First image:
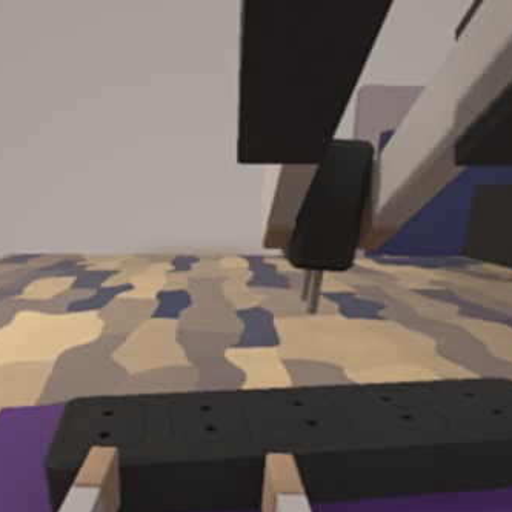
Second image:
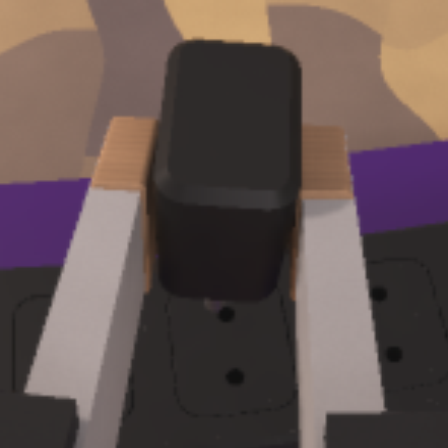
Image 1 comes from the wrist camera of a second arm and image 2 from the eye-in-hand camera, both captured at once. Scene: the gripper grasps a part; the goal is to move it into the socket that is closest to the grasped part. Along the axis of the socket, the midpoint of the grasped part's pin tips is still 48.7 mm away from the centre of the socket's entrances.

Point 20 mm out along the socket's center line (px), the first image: (308, 371)
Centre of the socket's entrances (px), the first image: (304, 412)

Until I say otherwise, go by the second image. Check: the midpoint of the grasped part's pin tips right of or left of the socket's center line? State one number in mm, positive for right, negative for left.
-3.1

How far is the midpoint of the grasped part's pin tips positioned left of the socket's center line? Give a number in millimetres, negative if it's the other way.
3.1
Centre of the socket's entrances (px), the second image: (230, 345)
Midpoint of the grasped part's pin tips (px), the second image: (216, 264)
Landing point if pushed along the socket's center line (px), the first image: (298, 413)

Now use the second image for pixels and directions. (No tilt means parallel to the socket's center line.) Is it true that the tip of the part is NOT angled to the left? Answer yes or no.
no
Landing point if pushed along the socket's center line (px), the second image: (219, 347)
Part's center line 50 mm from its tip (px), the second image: (228, 143)
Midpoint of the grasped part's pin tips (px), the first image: (307, 305)

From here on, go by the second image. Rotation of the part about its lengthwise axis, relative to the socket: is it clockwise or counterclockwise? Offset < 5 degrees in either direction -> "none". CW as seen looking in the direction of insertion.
Clockwise

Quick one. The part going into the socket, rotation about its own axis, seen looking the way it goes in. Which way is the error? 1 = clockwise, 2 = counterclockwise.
1
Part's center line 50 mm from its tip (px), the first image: (328, 171)

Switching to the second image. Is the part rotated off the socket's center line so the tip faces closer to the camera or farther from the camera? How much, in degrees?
Farther, 2.9 degrees

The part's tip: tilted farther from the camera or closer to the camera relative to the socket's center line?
Farther
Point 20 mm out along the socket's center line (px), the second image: (230, 315)
